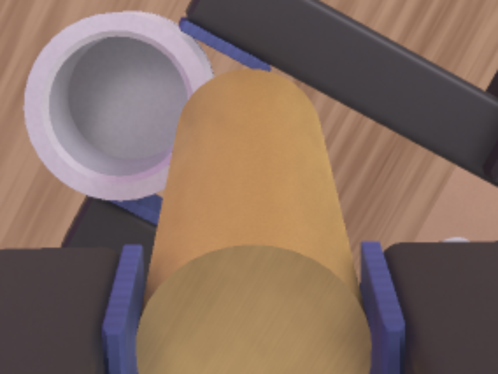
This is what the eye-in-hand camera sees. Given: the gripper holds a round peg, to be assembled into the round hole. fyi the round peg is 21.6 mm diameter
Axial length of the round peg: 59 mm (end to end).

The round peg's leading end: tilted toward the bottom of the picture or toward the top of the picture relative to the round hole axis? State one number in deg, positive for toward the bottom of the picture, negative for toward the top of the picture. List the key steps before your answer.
Leading end at (248, 139)
50 mm back along its center line: (252, 303)
If it were straight, that would be at (250, 208)
The difference has a component of 97.4 px toward the bottom of the picture
At about 9.9 px/mm, that's 97.4 / 9.9 = 9.8 mm
Its tail end leans asin(9.8 / 50) = 11° that way, so its leading end points toward the top of the picture
Answer: -11
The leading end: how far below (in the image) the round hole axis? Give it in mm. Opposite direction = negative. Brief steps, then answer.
Leading end at (248, 139), round hole at (117, 107)
Gap along the axis ≈ 6.1 mm
Pushed straight in, it lands at (248, 133)
Its miss has a component of 26.1 px toward the bottom of the picture
Scale that way ≈ 6.45 px/mm
Offset = 26.1 / 6.45 = 4.0 mm
Answer: +4.0
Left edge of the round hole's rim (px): (47, 107)
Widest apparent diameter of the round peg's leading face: 145 px
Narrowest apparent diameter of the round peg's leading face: 137 px
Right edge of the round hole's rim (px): (188, 107)
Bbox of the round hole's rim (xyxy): [47, 37, 187, 176]
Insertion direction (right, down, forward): [0.03, -0.08, 1.00]
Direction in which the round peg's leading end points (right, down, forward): [0.03, -0.27, 0.96]
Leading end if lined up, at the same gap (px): (112, 111)
